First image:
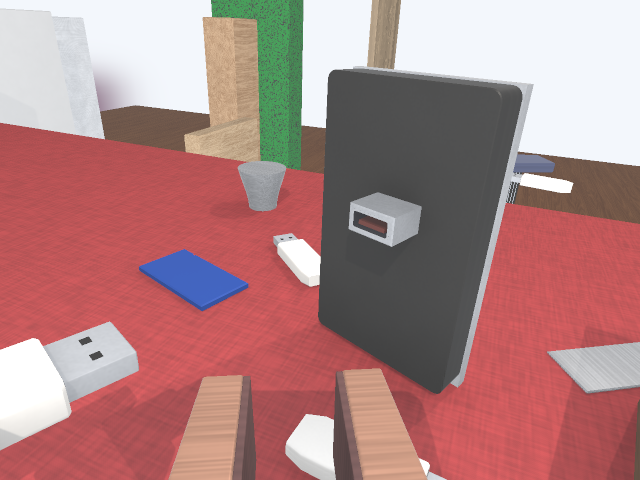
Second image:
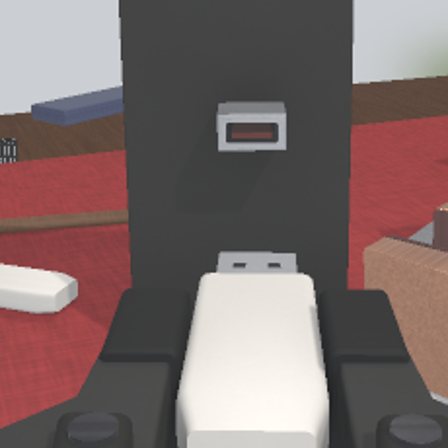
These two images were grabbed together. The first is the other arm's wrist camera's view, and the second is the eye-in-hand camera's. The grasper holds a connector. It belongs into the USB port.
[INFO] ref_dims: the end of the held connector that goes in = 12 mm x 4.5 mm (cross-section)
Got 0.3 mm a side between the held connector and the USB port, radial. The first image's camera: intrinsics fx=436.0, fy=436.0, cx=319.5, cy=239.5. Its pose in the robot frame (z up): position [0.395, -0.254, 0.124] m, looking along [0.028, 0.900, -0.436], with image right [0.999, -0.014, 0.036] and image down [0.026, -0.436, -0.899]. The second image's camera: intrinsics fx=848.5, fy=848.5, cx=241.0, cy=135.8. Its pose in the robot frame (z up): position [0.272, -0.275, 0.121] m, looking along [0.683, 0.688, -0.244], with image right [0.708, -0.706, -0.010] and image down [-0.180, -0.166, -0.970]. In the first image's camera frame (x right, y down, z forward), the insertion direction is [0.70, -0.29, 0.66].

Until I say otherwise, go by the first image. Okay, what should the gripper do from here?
Shift the connector 3 mm toward the top of the picture and 2 mm nearer to the camera. Then push it straight in.
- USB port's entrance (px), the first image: [369, 224]
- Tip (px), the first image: [124, 344]
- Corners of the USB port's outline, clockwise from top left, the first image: [354, 210], [388, 222], [386, 239], [352, 225]
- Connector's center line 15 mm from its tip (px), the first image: [33, 382]
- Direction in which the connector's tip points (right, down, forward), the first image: [0.72, -0.26, 0.65]
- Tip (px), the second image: [257, 265]
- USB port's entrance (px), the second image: [251, 132]
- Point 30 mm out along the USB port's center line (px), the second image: [253, 167]
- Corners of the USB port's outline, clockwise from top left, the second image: [225, 122], [278, 122], [278, 142], [225, 143]
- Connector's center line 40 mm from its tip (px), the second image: [253, 399]
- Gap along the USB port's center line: 74 mm
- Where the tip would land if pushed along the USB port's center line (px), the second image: [251, 146]
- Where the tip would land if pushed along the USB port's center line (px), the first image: [368, 234]
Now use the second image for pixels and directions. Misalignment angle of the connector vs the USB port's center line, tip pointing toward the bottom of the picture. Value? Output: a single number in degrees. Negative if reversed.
1
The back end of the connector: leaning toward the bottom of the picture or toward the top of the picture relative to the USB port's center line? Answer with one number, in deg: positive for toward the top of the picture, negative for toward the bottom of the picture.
1
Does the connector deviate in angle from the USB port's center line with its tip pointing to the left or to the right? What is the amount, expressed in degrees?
Right, 2°
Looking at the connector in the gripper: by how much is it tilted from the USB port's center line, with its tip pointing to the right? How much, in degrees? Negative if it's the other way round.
2
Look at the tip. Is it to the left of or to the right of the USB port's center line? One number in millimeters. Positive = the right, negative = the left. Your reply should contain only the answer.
0
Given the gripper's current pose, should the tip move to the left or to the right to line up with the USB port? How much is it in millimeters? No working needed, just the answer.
0 mm
